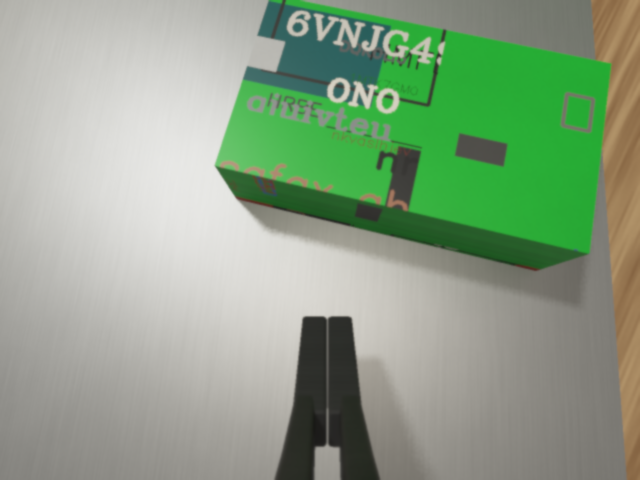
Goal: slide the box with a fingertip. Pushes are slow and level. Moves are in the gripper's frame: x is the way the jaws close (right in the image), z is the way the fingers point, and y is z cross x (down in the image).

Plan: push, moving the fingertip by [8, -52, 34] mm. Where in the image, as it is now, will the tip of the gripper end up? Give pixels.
[352, 122]

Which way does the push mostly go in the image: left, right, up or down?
up

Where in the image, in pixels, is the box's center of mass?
[407, 137]

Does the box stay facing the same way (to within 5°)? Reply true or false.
false

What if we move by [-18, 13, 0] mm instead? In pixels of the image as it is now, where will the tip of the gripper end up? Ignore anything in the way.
[264, 370]
